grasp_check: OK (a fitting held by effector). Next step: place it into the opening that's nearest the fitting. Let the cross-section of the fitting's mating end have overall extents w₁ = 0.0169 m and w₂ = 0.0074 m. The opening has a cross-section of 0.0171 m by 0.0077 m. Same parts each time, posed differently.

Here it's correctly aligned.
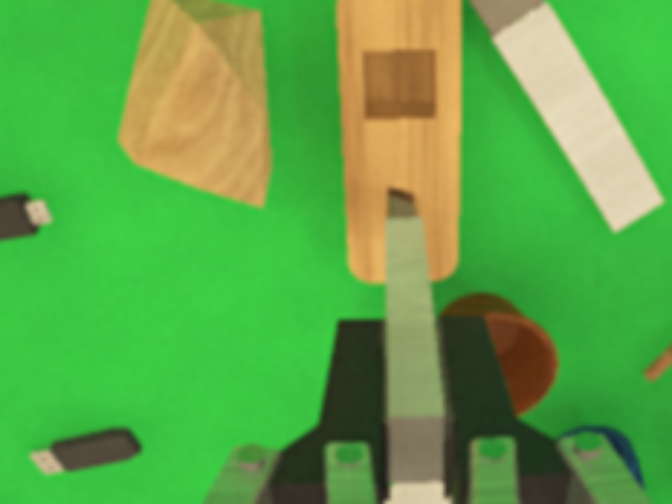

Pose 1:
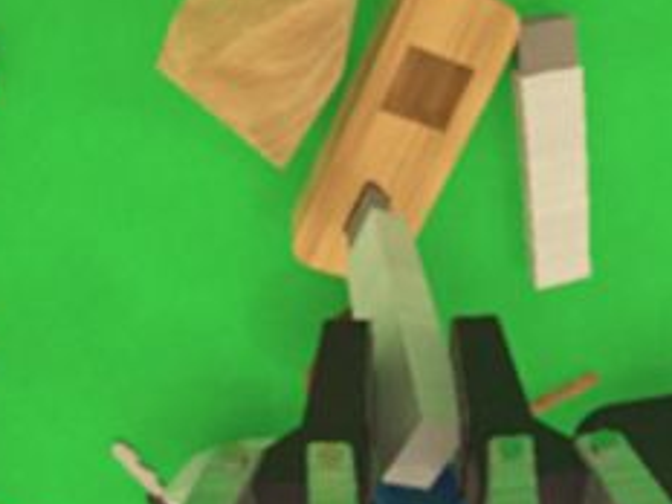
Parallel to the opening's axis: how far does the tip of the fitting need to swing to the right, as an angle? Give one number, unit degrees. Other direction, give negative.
0
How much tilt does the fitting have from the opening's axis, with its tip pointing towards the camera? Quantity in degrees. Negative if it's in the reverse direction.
0
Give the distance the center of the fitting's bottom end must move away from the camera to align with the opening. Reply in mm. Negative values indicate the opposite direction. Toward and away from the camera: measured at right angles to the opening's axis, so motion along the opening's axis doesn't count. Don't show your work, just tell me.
0.0

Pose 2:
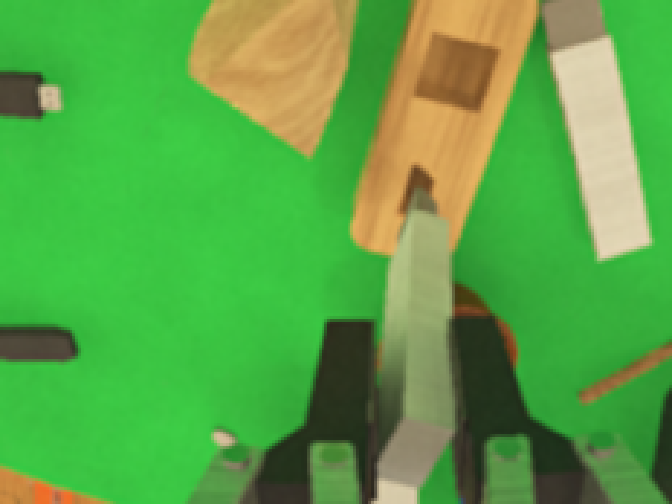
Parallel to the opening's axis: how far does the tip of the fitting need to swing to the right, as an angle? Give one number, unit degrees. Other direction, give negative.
-3
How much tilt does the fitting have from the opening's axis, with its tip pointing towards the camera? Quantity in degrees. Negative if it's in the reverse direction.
-1
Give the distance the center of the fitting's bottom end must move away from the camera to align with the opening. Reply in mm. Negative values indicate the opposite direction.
0.0

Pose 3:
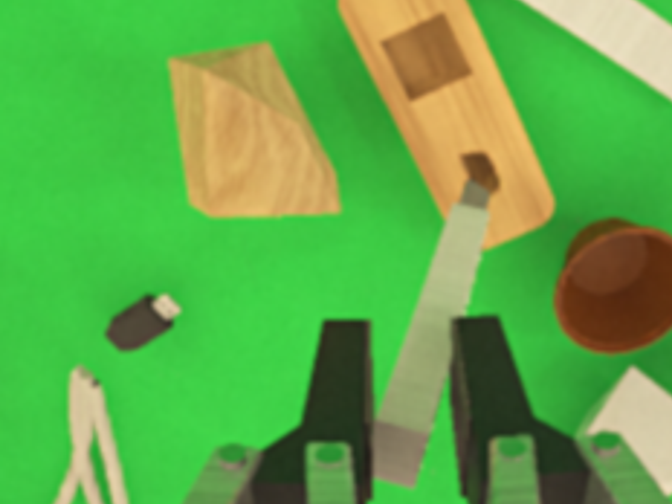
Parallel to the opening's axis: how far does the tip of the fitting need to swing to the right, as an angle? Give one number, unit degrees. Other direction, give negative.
-16
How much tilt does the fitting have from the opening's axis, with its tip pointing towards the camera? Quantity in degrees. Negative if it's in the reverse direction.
4
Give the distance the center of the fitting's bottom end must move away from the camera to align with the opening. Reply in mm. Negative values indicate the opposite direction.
-2.2

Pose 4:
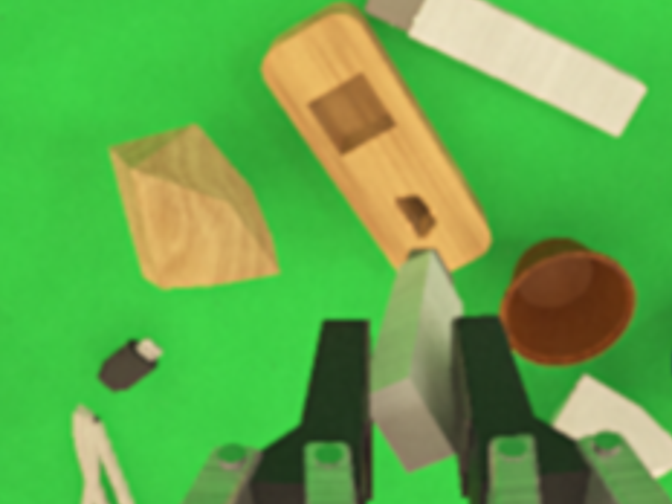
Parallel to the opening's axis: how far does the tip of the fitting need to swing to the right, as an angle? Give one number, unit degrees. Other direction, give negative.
-5
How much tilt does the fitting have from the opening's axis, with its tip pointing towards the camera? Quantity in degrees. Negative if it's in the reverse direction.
-14
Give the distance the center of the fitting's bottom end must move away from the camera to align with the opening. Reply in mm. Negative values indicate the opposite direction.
-5.8

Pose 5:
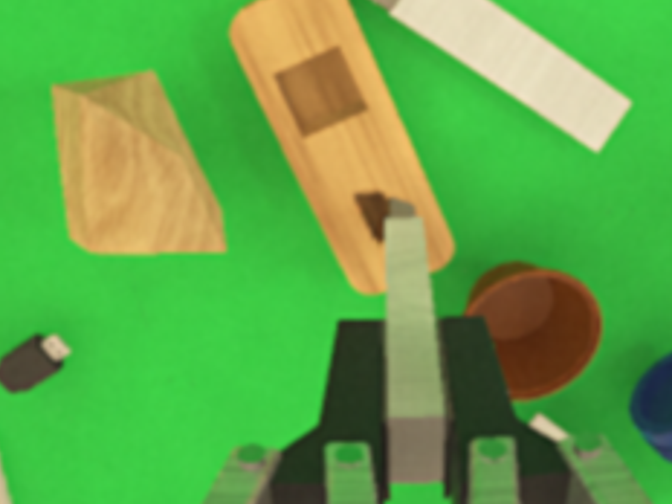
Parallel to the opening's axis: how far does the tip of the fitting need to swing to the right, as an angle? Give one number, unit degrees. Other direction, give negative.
-6
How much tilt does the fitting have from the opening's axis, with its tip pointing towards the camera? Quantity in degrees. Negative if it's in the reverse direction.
5
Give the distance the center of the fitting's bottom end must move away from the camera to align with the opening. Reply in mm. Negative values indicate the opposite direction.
-3.1

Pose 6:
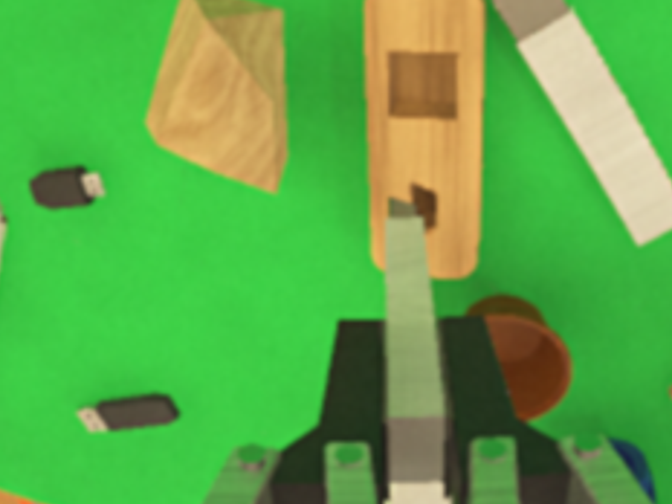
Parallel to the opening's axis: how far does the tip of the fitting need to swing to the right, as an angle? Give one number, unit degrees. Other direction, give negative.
9
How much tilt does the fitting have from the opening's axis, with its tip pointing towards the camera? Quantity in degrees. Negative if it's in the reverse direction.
-2
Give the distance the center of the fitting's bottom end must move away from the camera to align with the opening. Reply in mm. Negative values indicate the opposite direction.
1.3

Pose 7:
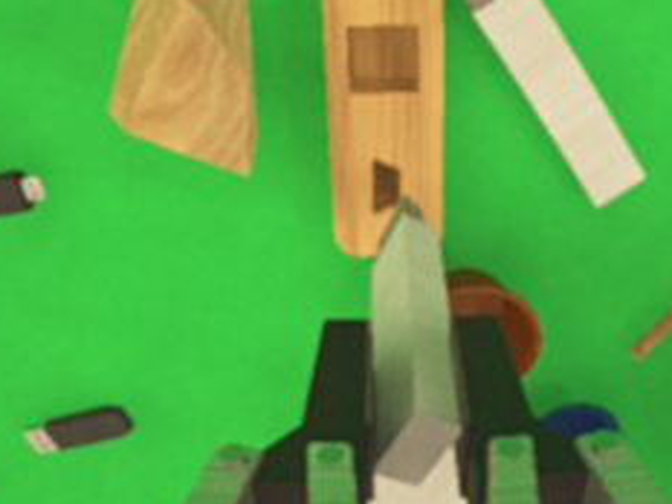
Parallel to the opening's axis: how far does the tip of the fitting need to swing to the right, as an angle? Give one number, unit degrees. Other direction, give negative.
0
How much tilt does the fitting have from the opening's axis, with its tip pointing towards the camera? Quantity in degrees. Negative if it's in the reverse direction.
0
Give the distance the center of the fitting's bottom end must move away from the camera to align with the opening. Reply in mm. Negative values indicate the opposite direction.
-5.0
